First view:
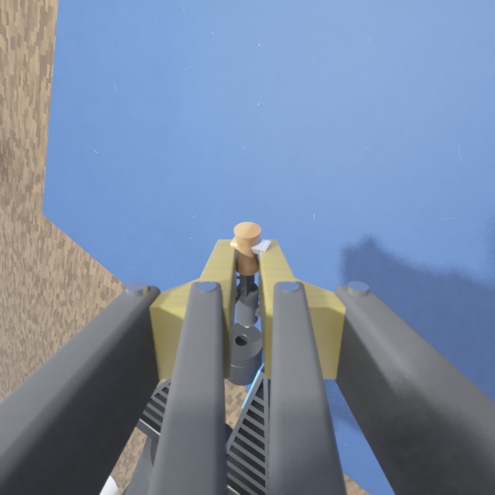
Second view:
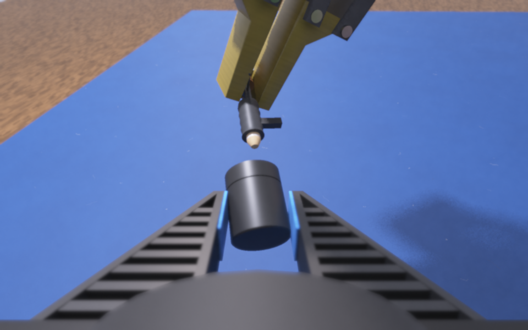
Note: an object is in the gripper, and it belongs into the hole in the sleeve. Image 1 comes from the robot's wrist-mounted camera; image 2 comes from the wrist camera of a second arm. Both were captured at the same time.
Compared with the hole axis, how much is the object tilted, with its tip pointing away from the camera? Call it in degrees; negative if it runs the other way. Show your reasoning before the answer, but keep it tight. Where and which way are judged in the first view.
Tip at (247, 324)
30 mm back along its center line: (247, 274)
If it were straight, that would be at (247, 274)
The difference has a component of 0.0 px toward the camera
At about 2.0 px/mm, that's 0.0 / 2.0 = 0.0 mm
Its tail end leans asin(0.0 / 30) = 0° that way
Answer: 0
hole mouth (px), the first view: (241, 340)
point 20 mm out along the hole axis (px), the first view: (241, 312)
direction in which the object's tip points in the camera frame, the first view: [0.00, 0.77, 0.64]
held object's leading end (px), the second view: (254, 146)
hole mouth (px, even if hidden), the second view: (252, 175)
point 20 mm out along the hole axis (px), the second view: (245, 132)
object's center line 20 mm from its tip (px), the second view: (248, 108)
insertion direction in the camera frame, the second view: [0.14, 0.82, -0.56]
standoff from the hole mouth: 13.1 mm
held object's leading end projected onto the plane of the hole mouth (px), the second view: (259, 175)
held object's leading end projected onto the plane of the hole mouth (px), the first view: (247, 342)
